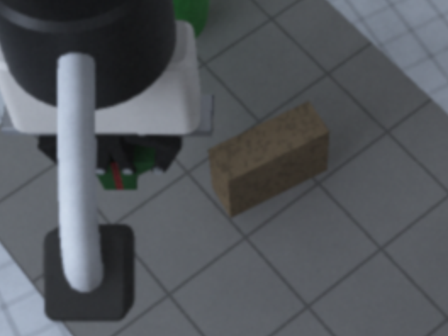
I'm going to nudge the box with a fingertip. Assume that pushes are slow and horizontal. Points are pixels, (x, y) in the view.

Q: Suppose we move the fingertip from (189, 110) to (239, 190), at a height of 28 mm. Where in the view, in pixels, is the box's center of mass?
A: (269, 159)

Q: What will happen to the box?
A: It slides, and turns counterclockwise by about 60° (seen from above).
